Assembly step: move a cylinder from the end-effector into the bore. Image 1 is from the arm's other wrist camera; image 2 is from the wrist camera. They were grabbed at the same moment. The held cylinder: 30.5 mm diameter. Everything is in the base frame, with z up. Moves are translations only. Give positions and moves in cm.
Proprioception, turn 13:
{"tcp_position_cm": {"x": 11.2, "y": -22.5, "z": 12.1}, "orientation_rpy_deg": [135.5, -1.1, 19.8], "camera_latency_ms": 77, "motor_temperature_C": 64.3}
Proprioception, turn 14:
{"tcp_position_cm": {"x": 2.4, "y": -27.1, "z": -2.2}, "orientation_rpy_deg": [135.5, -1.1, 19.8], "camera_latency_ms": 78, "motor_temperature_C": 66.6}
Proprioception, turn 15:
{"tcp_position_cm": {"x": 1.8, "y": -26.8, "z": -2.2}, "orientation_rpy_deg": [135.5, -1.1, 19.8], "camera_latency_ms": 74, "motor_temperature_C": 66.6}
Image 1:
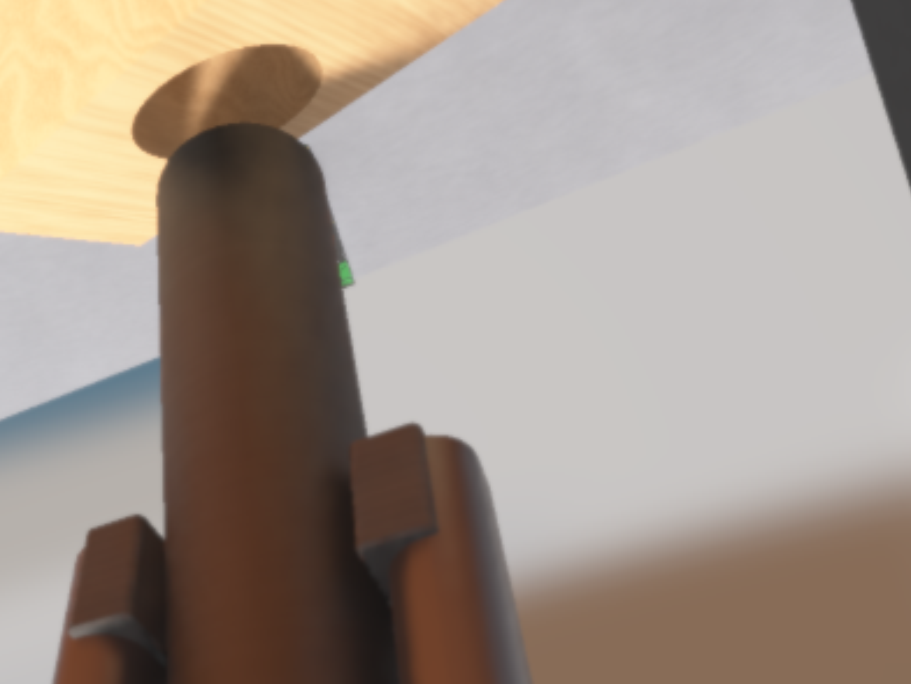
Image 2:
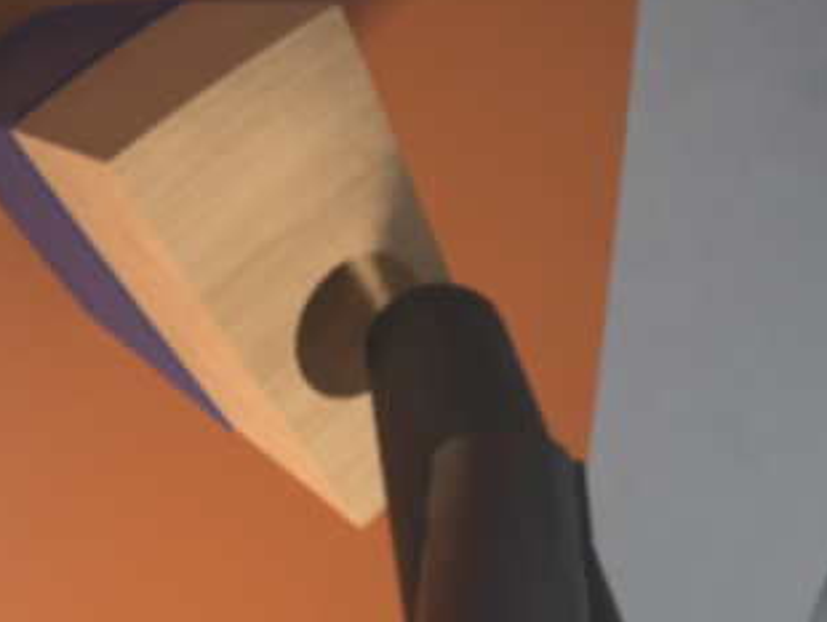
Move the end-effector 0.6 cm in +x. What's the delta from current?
{"x": 0.6, "y": 0.0, "z": 0.0}
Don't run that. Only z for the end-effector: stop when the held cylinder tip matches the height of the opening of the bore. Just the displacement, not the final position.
{"x": 0.0, "y": 0.0, "z": -0.9}
